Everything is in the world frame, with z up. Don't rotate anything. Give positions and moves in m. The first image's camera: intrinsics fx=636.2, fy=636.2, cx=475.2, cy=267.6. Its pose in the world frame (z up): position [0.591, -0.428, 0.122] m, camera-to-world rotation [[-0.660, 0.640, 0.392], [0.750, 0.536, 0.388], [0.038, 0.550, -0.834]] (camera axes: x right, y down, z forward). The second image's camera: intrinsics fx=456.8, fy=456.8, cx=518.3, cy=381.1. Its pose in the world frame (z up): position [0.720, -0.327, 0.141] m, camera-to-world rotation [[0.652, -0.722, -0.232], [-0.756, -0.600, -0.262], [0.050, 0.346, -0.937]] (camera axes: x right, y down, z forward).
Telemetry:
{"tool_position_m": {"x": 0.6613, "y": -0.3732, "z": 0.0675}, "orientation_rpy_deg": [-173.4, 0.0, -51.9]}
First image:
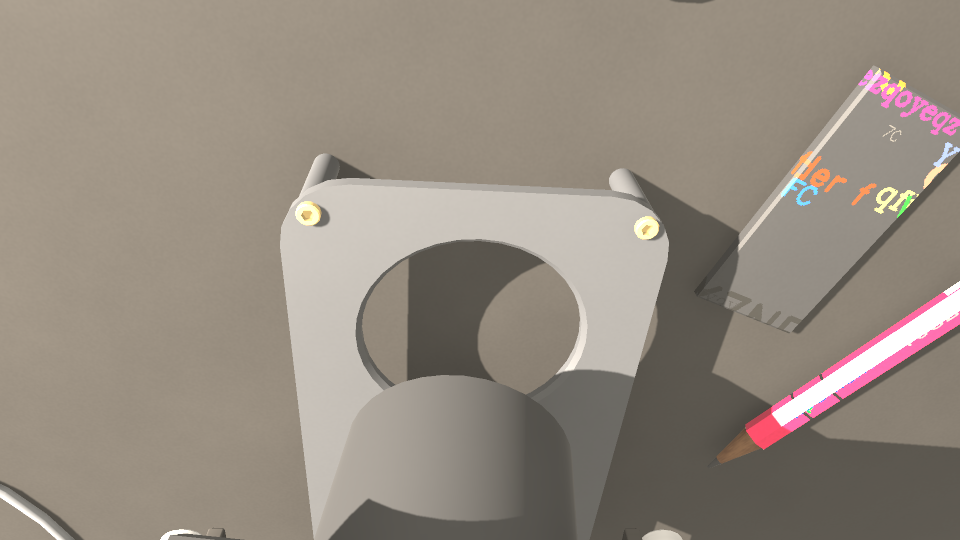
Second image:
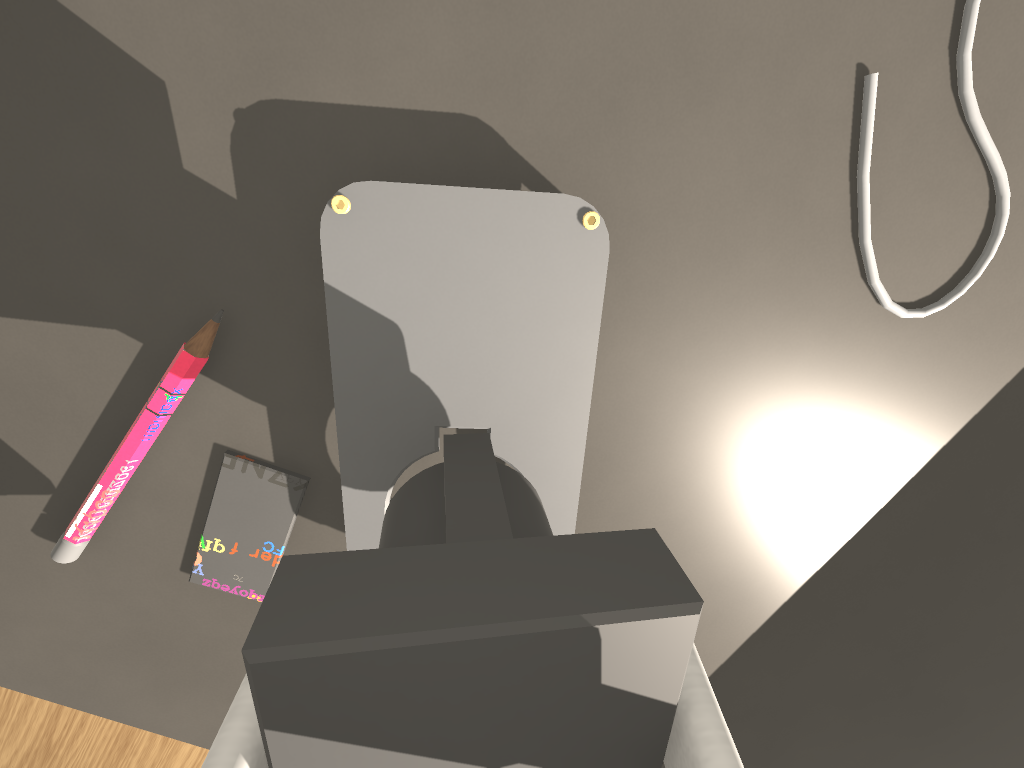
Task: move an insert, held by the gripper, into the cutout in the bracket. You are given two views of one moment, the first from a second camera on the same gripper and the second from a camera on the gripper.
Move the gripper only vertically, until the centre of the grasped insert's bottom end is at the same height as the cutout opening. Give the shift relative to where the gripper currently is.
{"x": 0.0000, "y": 0.0000, "z": -0.0205}
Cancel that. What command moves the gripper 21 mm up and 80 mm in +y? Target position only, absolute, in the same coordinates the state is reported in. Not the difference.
{"x": 0.6613, "y": -0.2932, "z": 0.0885}
